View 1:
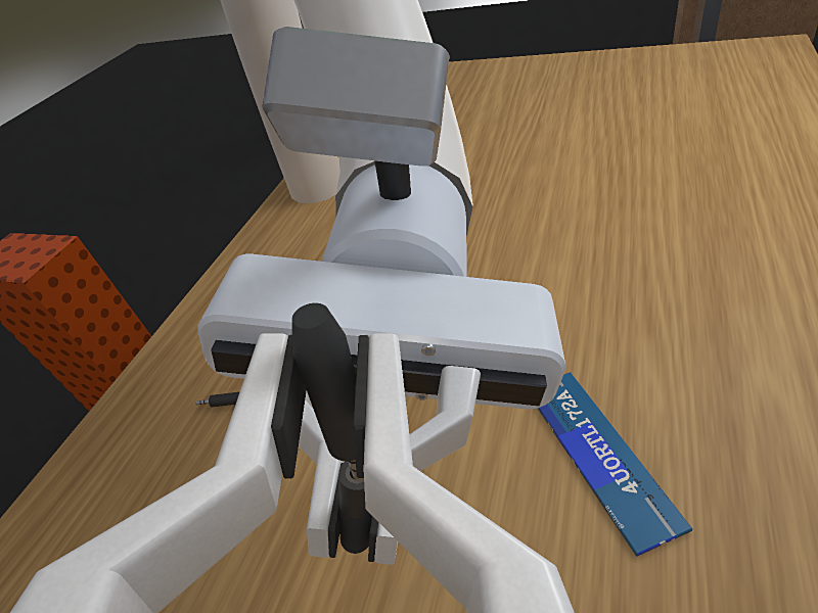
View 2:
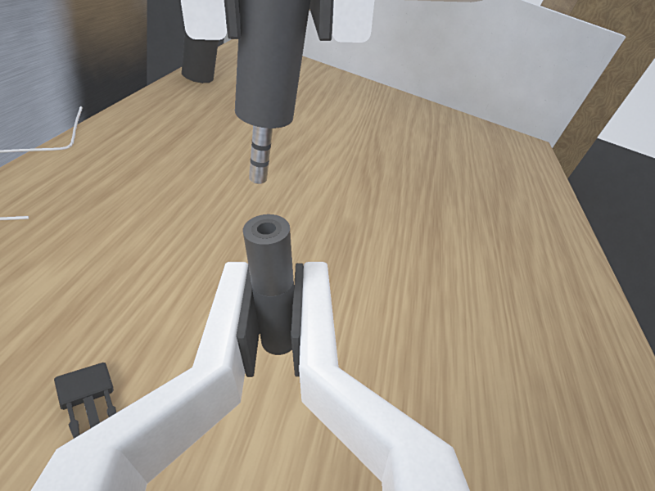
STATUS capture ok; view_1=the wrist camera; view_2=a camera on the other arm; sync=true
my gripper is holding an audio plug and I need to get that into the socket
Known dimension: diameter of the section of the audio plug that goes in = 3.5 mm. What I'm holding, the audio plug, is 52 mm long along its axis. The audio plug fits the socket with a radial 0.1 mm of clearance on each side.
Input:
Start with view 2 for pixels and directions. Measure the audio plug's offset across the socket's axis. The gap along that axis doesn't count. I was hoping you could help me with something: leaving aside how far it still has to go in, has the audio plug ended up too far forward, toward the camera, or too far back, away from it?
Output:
back

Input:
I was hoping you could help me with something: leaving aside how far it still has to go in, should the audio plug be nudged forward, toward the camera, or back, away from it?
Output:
forward

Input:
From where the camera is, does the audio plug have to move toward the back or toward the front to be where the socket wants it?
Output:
front

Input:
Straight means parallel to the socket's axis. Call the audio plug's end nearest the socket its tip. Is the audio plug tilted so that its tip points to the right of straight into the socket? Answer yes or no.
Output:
no

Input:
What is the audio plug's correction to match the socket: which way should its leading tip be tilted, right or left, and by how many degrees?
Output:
Right, 10 degrees

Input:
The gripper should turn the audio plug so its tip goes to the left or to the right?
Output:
So the tip goes to the right.
